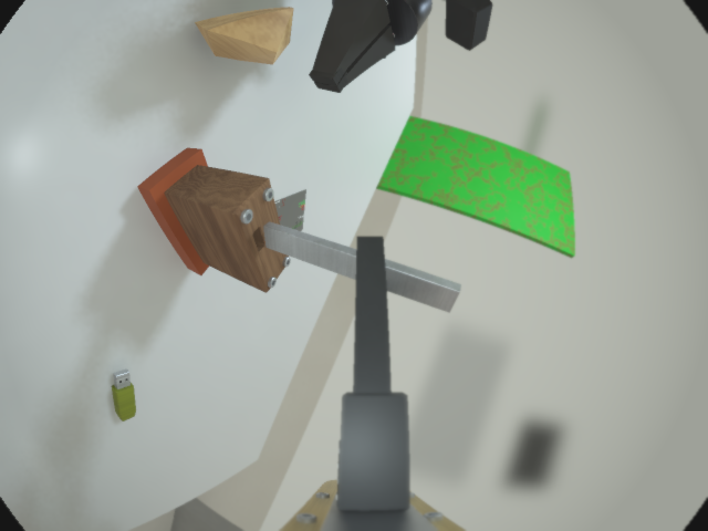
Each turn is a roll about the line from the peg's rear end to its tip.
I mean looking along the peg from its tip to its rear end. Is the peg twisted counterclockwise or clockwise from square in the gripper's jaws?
counterclockwise
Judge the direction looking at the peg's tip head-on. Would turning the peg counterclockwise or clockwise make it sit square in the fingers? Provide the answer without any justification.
clockwise
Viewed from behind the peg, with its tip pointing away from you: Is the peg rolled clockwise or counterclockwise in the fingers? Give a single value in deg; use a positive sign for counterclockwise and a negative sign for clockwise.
-12.6
